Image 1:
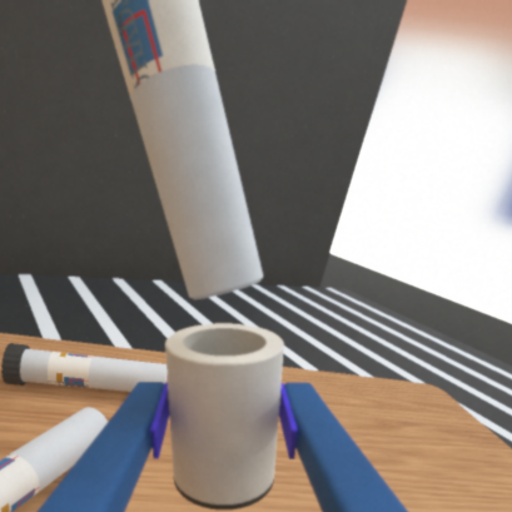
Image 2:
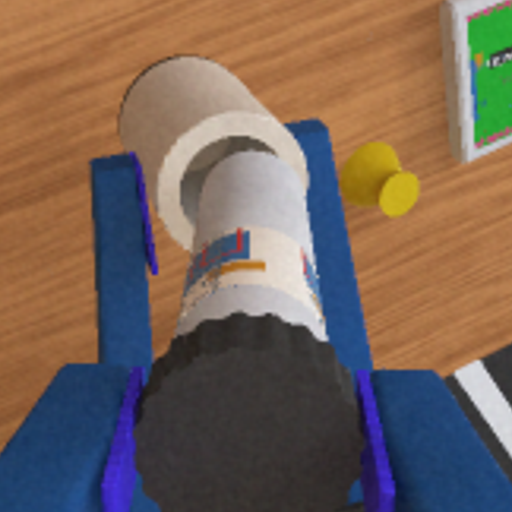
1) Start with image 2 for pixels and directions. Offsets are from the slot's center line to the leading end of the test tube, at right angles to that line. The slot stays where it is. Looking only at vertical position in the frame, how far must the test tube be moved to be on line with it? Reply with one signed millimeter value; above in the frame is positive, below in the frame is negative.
-3 mm
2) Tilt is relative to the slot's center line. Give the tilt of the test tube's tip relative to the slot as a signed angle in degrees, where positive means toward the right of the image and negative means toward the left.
+16.2°
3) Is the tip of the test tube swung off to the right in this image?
Yes.
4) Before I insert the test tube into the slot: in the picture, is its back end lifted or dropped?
Lifted
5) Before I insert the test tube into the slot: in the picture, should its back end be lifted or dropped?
Dropped
